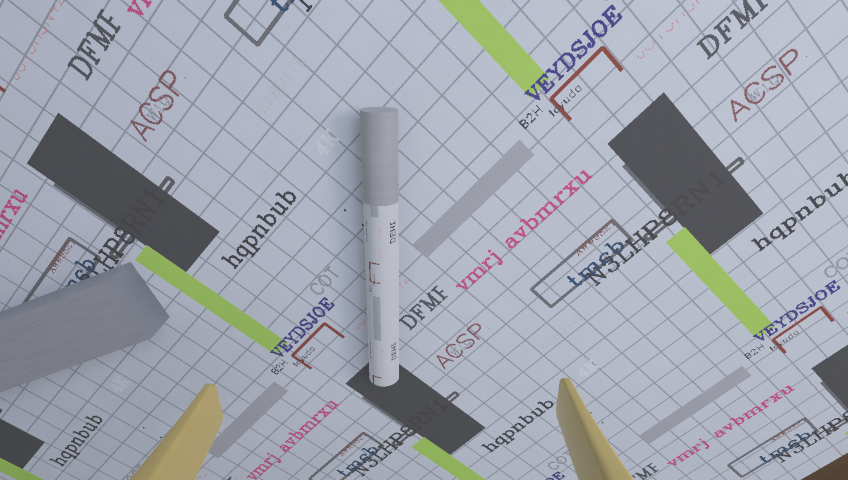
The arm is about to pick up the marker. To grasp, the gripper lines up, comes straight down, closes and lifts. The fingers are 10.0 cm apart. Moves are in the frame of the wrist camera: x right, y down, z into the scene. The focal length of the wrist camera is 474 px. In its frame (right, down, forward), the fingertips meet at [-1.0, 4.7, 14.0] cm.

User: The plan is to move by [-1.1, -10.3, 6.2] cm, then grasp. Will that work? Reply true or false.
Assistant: true
